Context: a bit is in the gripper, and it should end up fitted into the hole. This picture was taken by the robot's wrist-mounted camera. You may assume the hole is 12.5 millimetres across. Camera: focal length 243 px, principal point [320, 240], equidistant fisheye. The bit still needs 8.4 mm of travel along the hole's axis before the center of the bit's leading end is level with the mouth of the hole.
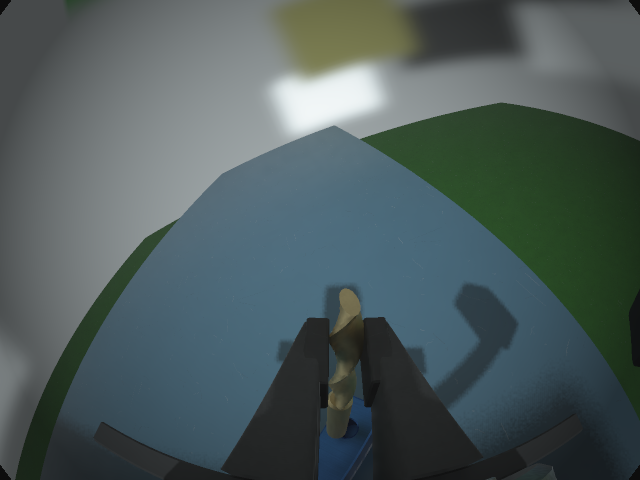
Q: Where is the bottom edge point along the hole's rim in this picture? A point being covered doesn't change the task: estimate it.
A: [347, 437]

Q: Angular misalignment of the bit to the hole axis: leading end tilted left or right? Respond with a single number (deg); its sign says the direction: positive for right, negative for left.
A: -14

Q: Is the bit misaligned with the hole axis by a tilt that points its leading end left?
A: Yes

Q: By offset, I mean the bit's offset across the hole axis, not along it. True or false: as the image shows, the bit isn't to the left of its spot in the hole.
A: False

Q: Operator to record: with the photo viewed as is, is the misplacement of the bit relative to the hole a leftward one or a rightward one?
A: Leftward

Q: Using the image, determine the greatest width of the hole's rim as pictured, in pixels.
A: 21 px

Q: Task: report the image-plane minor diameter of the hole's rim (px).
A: 19 px

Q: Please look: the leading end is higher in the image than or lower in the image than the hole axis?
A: Lower

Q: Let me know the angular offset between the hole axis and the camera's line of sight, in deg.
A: 13°

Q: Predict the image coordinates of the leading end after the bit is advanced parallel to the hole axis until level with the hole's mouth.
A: [339, 432]

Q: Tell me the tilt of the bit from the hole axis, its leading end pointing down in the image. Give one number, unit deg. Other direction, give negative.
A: 9

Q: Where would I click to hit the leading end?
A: [336, 430]

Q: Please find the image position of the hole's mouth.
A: [346, 428]
